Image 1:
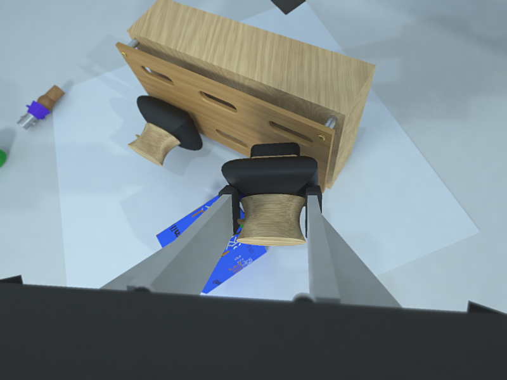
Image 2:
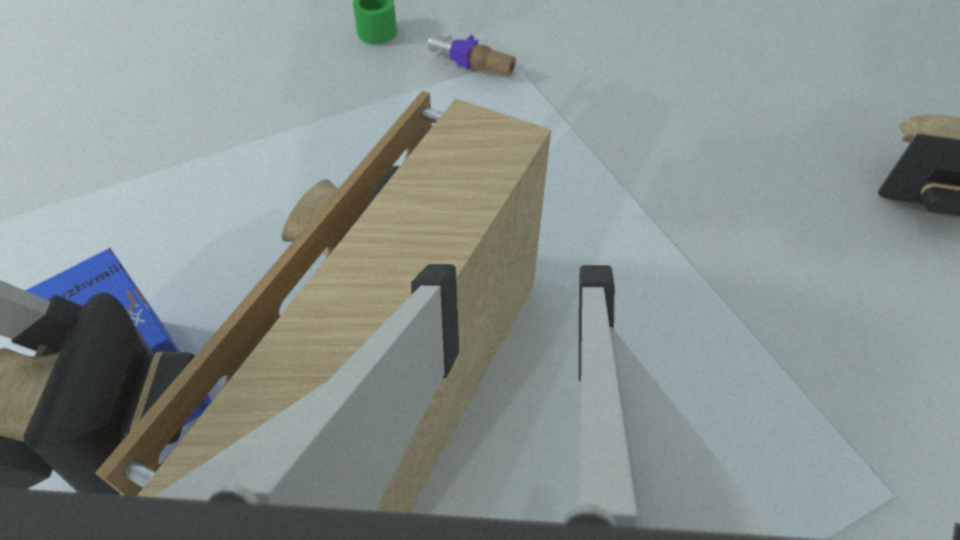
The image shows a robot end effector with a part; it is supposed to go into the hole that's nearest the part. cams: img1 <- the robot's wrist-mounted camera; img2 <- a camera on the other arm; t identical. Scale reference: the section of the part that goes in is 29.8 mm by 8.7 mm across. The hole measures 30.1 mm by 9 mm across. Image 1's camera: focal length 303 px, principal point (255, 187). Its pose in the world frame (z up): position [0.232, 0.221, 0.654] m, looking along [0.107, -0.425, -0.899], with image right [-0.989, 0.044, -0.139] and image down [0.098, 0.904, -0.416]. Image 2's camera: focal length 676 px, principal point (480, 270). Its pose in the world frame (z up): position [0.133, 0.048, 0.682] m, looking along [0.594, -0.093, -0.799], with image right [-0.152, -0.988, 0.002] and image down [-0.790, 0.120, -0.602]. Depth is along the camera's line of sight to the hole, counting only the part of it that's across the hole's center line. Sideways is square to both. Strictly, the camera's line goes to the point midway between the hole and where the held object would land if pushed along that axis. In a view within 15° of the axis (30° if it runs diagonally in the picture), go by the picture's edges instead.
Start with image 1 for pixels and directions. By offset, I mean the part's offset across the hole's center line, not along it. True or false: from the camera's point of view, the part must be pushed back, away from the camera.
False
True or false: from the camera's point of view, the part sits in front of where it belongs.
False
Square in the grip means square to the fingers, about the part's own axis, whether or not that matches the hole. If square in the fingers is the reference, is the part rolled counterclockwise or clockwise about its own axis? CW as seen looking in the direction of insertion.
Counterclockwise
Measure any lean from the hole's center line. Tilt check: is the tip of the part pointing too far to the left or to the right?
left
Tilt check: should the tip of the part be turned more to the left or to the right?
right
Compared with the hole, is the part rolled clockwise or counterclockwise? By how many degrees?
Counterclockwise, 4.0°
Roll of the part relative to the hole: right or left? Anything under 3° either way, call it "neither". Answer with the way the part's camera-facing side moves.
Left
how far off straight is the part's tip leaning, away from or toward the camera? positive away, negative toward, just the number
+11.6°
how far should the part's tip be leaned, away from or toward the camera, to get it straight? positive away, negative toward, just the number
-11.6°
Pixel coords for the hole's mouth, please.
(289, 134)
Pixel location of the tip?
(275, 146)
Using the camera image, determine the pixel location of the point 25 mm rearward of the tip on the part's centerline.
(273, 184)
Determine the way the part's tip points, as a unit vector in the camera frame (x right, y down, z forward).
[0.07, -0.90, 0.42]
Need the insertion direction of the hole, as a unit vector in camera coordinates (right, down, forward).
[0.53, -0.80, 0.29]
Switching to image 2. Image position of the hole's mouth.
(188, 415)
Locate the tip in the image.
(184, 396)
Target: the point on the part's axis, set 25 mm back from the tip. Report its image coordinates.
(99, 398)
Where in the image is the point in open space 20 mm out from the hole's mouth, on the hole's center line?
(135, 387)
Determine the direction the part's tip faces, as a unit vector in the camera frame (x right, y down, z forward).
[1.00, -0.02, 0.03]
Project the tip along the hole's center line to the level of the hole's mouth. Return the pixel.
(207, 408)
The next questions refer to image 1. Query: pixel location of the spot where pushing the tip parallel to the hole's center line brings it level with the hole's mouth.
(282, 136)
